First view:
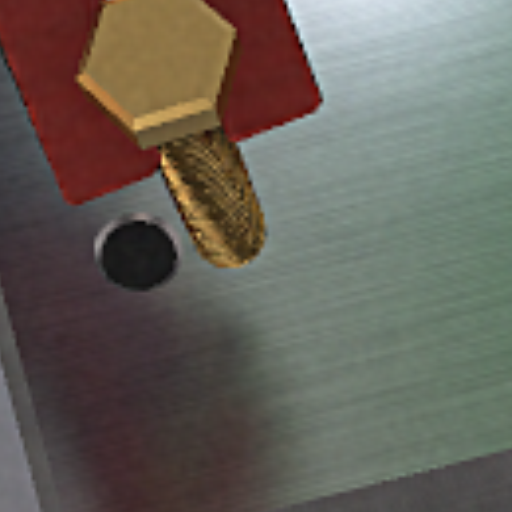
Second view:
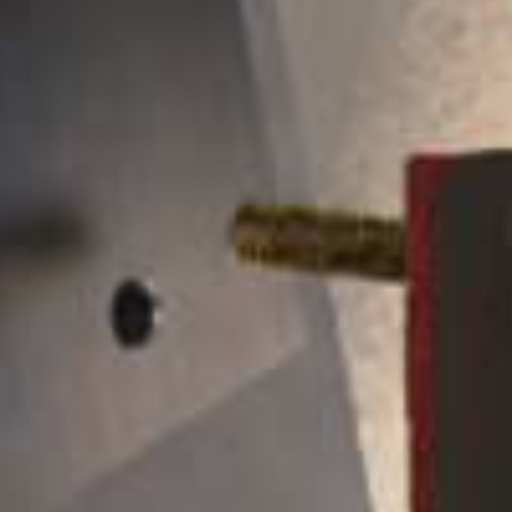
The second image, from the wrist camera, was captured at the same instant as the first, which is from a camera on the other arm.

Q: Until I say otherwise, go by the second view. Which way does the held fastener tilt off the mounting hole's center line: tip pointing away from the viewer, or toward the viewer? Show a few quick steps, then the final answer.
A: Tip at (240, 229)
10 mm back along its center line: (344, 243)
If it were straight, that would be at (335, 226)
The difference has a component of 10.5 px away from the viewer
At about 6.54 px/mm, that's 10.5 / 6.54 = 1.6 mm
Its tail end leans asin(1.6 / 10) = 9° that way, so its tip points toward the viewer
So: Toward
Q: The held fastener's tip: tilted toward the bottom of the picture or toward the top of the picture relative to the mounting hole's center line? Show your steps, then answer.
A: Tip at (240, 229)
10 mm back along its center line: (344, 243)
If it were straight, that would be at (335, 226)
The difference has a component of 17.3 px toward the bottom of the picture
At about 11.75 px/mm, that's 17.3 / 11.75 = 1.5 mm
Its tail end leans asin(1.5 / 10) = 9° that way, so its tip points toward the top of the picture
So: Up
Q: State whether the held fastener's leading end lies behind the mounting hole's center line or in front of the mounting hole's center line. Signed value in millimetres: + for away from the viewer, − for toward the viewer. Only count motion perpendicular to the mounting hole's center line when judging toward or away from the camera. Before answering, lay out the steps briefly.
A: The second view: tip at (240, 229), mounting hole at (136, 314)
The first view: tip at (230, 234), mounting hole at (138, 252)
Let g be the gap along the axis, d the offset away from the second view's camera, and s the offset downward in the second view
s ≈ -7.4 mm
In the second view it looks 9.1 mm out along the axis: 0.77 g + 0.63 d + 0.02 s = 9.1
In the first view it looks 1.3 mm out along the axis: 0.45 g - 0.89 d + 0.05 s = 1.3
Solving: g = 9.6 mm, d = 3.0 mm
So: 3.0
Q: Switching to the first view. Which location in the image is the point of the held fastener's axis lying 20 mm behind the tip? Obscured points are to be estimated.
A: (194, 148)
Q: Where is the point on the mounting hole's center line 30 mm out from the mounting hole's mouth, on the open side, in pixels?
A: (135, 65)
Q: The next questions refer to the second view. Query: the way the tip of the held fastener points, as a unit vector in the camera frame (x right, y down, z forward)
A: [-0.86, -0.13, 0.50]
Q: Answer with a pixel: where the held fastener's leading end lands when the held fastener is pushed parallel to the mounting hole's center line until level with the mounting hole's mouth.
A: (155, 232)
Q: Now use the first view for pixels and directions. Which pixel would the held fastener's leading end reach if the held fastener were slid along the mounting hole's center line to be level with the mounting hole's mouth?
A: (227, 287)
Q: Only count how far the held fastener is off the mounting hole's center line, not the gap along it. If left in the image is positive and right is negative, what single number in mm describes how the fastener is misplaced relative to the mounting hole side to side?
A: -7.4 mm
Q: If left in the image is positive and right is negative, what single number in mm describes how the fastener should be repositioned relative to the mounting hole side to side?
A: +7.4 mm
